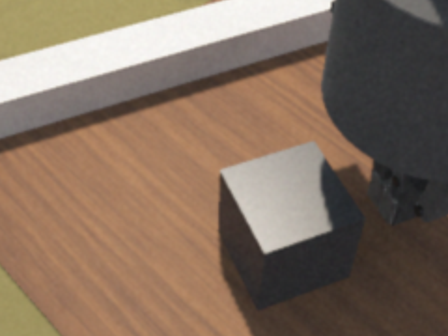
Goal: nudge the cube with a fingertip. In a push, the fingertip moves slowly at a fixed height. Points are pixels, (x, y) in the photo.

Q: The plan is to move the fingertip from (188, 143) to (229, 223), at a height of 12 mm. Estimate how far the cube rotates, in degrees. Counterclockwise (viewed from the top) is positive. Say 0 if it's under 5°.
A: 42
